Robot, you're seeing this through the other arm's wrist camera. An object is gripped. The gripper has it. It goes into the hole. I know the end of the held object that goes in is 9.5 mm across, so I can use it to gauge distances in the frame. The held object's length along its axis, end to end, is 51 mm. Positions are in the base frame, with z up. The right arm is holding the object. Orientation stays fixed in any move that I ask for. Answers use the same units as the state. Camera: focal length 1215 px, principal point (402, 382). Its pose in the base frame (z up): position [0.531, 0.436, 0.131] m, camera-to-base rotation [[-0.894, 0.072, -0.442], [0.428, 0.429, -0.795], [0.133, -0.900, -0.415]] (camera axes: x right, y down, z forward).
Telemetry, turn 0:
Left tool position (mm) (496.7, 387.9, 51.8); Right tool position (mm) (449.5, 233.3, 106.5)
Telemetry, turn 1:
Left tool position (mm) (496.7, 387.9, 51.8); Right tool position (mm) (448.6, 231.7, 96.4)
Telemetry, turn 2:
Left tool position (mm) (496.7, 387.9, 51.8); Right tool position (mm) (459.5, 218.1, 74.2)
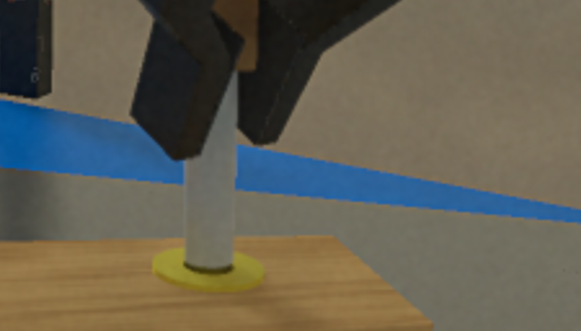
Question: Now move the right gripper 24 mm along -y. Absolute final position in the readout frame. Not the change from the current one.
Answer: (459.5, 194.1, 74.2)
